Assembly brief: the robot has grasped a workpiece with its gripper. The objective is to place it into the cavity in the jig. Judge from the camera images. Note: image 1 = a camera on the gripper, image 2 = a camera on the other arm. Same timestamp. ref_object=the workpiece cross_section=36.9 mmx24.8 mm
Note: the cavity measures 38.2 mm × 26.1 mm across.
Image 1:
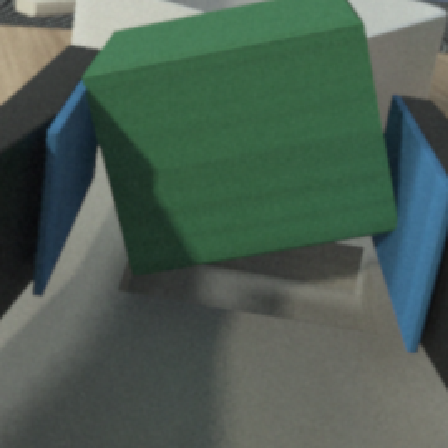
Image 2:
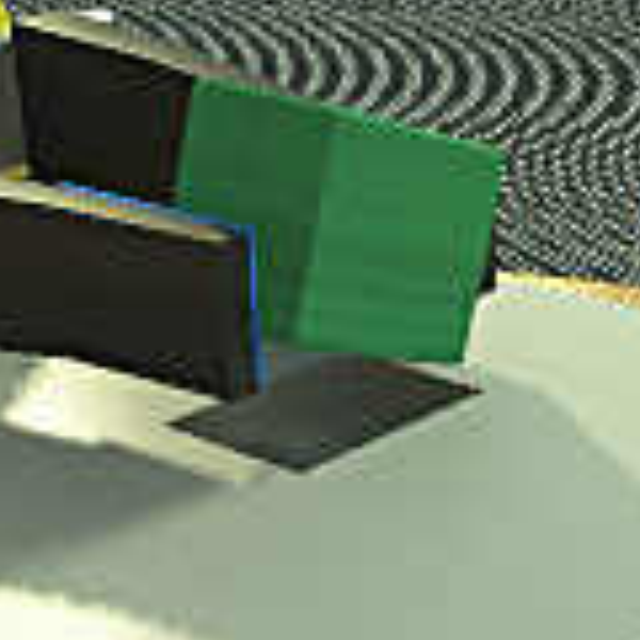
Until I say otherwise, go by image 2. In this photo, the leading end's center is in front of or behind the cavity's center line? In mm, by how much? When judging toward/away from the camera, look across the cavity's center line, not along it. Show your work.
Image 2: leading end at (313, 338), cavity at (326, 407)
Image 1: leading end at (262, 216), cavity at (252, 266)
Let g be the gap along the axis, d the offset away from image 2's camera, and s the offset to the right in image 2
s ≈ -1.4 mm
In image 2 it looks 9.4 mm out along the axis: 0.93 g + 0.37 d = 9.4
In image 1 it looks 7.5 mm out along the axis: 0.88 g - 0.36 d + 0.32 s = 7.5
Solving: g = 9.6 mm, d = 1.3 mm
So: 1.3 mm behind
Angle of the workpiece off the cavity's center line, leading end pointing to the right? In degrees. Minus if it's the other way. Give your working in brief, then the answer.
Leading end at (313, 338)
30 mm back along its center line: (356, 115)
If it were straight, that would be at (302, 117)
The difference has a component of 54.6 px to the right
At about 7.6 px/mm, that's 54.6 / 7.6 = 7.2 mm
Its rear end leans asin(7.2 / 30) = 14° that way, so its leading end points to the left
So: -14
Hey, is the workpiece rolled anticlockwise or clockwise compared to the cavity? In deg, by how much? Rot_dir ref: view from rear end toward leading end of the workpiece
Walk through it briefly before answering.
Across its leading end, its midline runs from (251, 320) to (377, 357)
Matched to the cavity, that would run from (253, 320) to (376, 357)
So it's rolled about 2° anticlockwise
So: 2° anticlockwise
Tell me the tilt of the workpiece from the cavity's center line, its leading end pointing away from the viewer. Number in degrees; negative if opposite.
-15
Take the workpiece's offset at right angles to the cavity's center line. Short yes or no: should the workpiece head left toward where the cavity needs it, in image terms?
No
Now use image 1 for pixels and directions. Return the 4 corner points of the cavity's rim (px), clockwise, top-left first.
(144, 210), (364, 247), (386, 335), (117, 290)
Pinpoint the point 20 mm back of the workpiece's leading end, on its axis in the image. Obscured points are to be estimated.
(236, 92)
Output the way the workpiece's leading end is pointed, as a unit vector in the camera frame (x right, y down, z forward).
[0.21, 0.95, 0.24]
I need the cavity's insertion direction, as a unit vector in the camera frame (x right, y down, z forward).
[-0.15, 0.96, 0.26]
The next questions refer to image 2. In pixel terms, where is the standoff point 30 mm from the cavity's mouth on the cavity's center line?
(316, 193)
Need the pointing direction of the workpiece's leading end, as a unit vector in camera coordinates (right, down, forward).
[-0.22, 0.94, 0.27]
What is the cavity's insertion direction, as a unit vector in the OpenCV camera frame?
[-0.01, 0.84, 0.54]
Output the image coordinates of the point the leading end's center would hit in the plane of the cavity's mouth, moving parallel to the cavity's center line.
(316, 404)
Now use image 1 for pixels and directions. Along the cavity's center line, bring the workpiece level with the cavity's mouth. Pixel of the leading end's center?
(252, 273)
